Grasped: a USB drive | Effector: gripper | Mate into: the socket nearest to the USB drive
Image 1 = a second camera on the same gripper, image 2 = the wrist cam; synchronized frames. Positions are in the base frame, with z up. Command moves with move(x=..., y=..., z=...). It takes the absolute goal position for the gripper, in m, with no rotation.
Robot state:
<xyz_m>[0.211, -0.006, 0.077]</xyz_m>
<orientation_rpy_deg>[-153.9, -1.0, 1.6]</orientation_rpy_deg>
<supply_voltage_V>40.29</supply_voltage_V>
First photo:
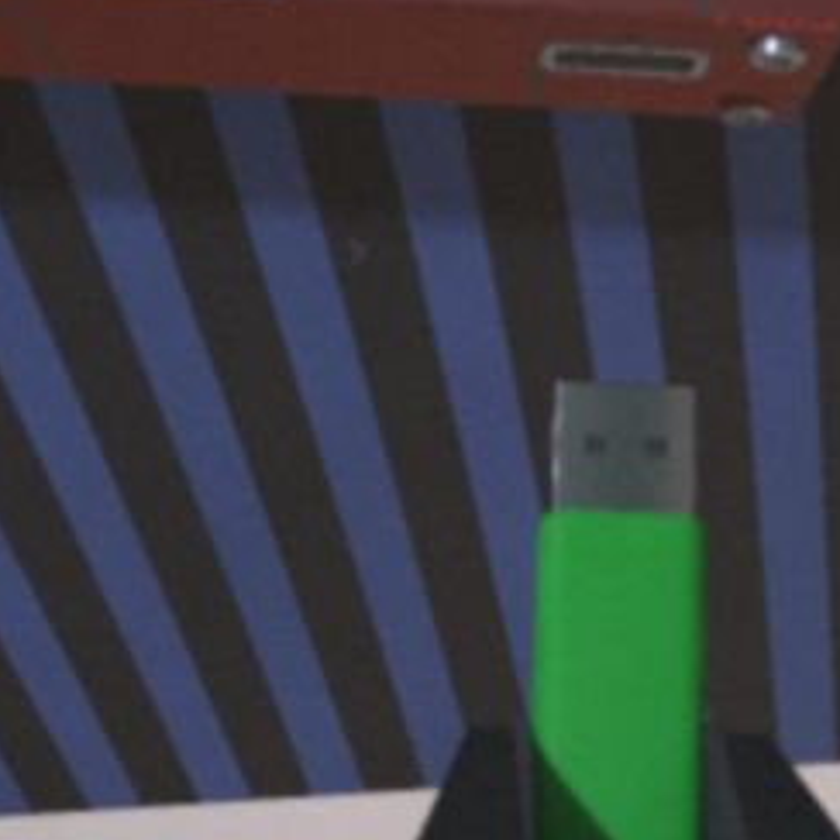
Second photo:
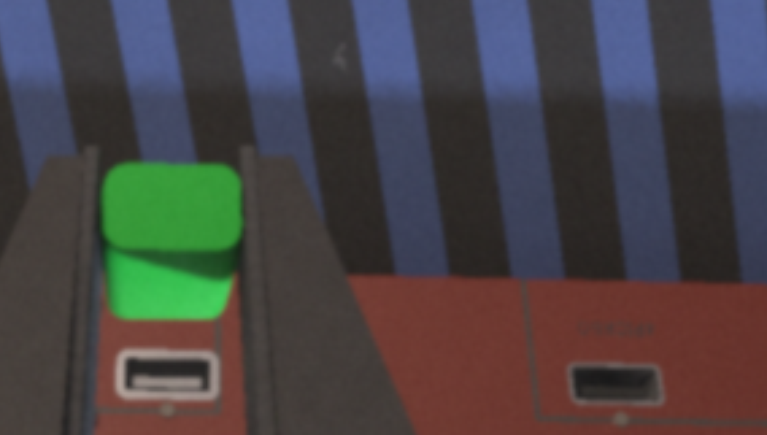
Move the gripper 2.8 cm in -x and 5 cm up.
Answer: move(x=0.183, y=-0.006, z=0.127)
